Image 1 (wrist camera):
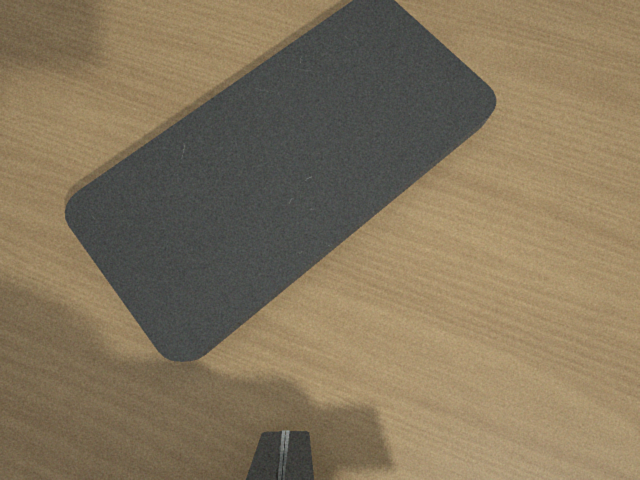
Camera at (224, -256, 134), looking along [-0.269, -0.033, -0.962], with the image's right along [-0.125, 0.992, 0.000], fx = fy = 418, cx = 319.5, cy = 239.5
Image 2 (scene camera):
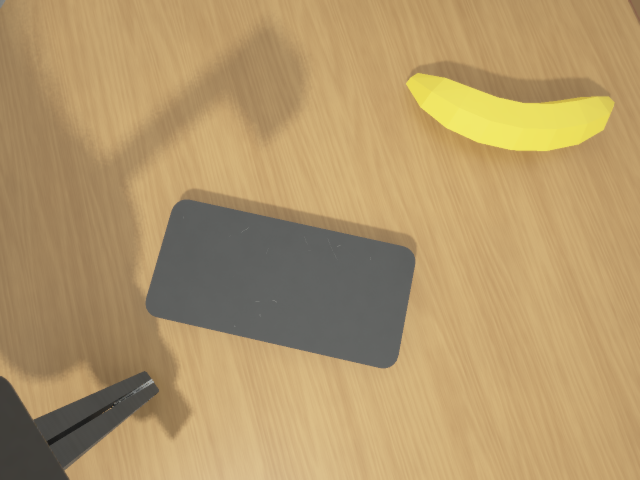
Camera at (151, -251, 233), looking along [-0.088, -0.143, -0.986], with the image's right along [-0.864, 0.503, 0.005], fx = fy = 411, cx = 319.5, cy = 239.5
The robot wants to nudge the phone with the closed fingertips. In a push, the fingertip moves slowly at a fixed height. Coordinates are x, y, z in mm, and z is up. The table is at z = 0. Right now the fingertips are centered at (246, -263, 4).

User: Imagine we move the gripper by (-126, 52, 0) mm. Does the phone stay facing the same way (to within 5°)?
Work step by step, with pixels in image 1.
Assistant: The push goes from (286, 435) to (477, 79).
In image 1, it goes mostly up.
The center of mass is at (290, 158).
The push's line passes right of the center of mass.
Pushing up, right of the center of mass, turns it counterclockwise.
Answer: No
